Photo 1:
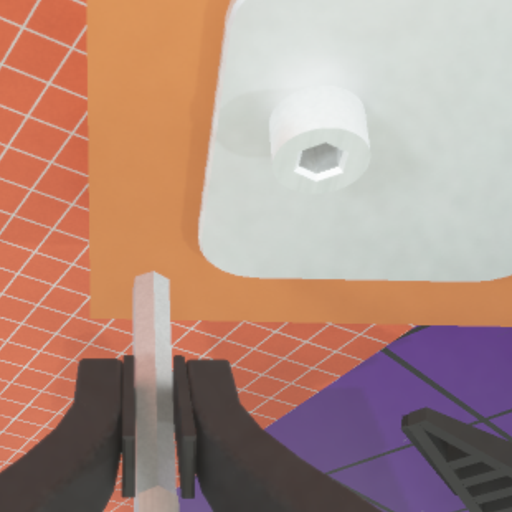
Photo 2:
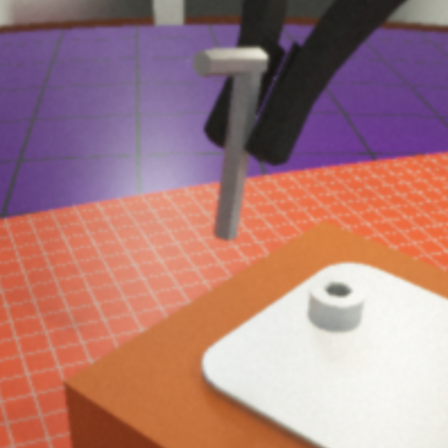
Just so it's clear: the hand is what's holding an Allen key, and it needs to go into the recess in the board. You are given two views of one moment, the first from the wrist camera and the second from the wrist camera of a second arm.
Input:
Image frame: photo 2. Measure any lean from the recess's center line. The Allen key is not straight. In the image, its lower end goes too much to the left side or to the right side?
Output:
left
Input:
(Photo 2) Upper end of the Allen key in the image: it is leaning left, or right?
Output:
right
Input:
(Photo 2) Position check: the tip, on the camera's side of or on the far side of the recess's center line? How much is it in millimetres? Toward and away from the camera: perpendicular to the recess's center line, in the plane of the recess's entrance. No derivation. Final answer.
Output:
Far side, 1 mm
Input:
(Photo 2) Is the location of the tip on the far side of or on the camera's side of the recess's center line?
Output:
Far side
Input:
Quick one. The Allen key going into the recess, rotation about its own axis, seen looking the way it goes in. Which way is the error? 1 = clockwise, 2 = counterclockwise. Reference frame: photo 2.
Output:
1
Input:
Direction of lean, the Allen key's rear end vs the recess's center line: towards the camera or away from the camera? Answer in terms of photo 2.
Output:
Away
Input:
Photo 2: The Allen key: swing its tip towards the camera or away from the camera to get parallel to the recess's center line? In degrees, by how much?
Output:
Away, 8 degrees
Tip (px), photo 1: (150, 283)
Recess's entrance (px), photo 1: (321, 162)
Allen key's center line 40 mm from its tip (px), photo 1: (154, 486)
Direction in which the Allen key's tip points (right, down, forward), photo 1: [0.02, -0.78, 0.62]
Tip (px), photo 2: (224, 236)
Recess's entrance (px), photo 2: (338, 289)
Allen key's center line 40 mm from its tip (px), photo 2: (246, 83)
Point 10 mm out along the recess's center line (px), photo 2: (342, 256)
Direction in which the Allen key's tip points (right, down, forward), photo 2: [-0.10, 0.85, 0.51]
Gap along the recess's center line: 12 mm
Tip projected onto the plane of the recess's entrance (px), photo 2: (223, 277)
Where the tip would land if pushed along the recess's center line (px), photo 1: (150, 224)
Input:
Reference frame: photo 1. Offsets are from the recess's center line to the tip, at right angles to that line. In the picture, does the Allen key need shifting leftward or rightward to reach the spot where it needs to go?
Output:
It needs shifting rightward.
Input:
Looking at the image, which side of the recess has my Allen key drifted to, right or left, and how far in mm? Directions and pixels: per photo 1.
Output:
Left, 28 mm
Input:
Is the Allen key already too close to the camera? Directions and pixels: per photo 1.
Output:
No
